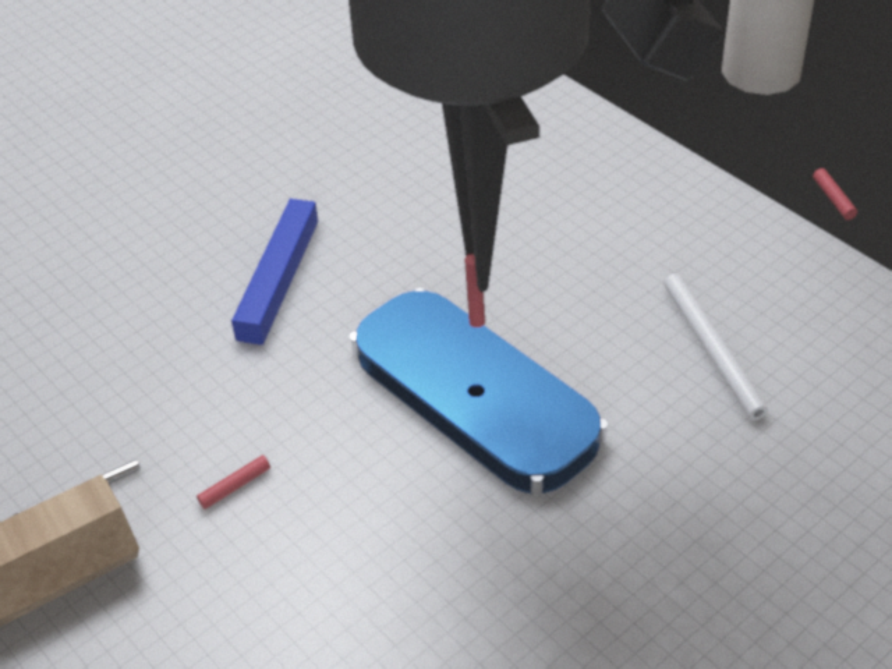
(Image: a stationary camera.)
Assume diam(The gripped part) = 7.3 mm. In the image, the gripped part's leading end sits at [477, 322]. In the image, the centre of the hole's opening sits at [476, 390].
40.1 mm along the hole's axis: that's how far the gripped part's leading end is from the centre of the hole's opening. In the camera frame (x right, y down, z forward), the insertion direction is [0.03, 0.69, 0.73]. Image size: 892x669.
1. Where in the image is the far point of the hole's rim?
[475, 383]
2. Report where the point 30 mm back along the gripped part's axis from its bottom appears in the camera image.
[473, 266]
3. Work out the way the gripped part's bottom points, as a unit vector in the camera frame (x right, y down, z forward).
[0.06, 0.76, 0.65]
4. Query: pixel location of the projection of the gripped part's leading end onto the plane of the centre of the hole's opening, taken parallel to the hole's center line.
[479, 384]
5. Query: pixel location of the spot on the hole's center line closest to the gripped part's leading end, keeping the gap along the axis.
[474, 328]
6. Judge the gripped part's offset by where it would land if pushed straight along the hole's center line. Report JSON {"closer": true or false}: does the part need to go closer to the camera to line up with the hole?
{"closer": true}
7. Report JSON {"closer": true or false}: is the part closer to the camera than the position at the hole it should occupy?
{"closer": false}
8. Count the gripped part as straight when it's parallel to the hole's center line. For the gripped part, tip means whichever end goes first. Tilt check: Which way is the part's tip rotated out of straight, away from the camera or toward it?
The tip is rotated 6.1° toward the camera.
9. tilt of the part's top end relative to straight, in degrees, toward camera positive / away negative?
-6.1°
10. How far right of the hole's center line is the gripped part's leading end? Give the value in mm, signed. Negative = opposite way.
1.5
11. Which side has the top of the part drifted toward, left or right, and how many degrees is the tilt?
Left, 1.7°
